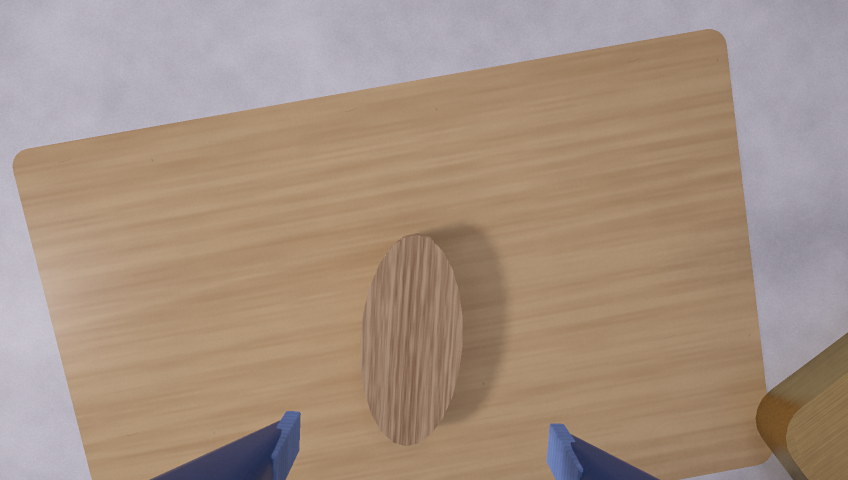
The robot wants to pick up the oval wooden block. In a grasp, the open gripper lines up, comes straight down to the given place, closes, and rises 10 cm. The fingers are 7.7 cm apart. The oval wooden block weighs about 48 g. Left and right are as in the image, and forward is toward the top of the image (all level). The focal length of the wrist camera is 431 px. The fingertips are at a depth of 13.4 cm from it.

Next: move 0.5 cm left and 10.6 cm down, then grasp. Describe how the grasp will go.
It's held firmly, and lifts cleanly.

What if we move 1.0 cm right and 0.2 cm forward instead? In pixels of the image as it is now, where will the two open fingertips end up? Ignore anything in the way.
(331, 425) and (577, 436)

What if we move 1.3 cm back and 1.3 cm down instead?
(311, 448) and (534, 458)
